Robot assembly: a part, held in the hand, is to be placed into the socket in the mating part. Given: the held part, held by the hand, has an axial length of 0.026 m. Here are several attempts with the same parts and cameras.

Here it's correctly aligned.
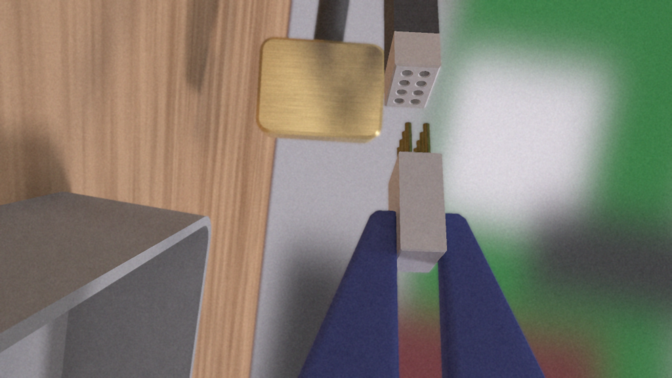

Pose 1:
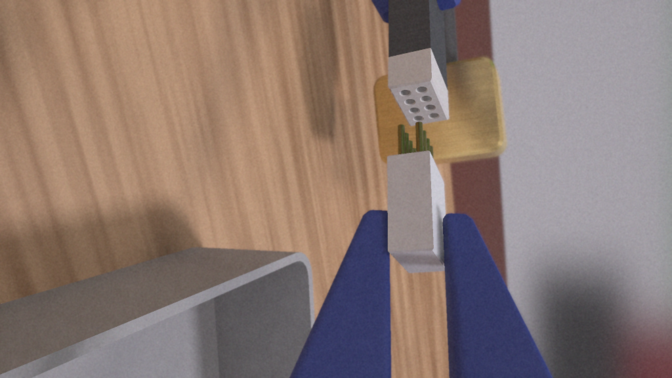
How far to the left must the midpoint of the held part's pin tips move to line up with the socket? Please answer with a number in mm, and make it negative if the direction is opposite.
-1.0
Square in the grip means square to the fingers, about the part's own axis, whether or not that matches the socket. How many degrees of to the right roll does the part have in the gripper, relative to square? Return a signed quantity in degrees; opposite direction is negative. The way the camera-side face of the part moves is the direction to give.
-23
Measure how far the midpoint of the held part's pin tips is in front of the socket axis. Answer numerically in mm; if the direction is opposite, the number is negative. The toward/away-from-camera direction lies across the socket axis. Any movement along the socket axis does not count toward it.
4.6
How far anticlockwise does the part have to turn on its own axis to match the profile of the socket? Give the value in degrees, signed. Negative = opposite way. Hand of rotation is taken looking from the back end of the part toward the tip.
3
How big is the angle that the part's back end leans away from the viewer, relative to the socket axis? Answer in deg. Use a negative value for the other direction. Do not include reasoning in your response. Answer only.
3
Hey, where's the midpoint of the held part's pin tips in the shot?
(415, 136)
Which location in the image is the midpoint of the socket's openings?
(420, 105)
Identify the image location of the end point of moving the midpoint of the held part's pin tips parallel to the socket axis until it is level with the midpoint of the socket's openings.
(414, 93)
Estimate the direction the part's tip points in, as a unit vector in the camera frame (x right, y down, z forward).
[0.03, -0.92, 0.38]

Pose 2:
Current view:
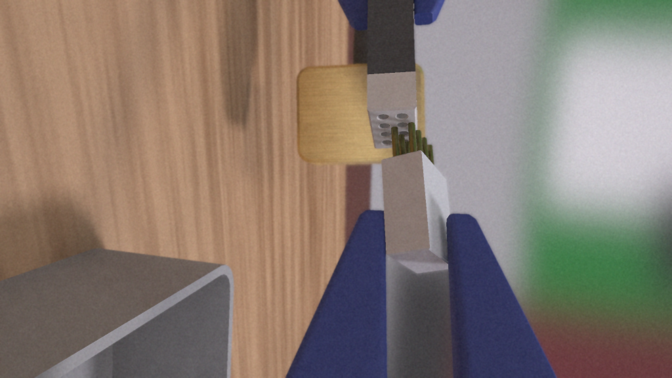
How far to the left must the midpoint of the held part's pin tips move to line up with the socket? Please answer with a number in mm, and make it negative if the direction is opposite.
3.6
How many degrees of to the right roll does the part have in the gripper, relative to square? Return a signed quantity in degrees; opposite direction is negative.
-30
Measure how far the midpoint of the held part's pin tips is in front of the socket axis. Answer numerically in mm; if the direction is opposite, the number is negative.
-2.5
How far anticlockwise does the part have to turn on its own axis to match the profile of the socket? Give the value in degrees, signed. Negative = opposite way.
-19
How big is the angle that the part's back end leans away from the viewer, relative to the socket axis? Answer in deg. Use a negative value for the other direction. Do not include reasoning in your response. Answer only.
0
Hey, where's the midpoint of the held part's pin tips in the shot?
(412, 137)
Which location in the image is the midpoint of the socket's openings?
(394, 130)
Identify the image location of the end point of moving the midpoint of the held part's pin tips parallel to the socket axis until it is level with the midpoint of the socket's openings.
(412, 135)
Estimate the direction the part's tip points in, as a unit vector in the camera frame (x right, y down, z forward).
[-0.02, -0.92, 0.39]
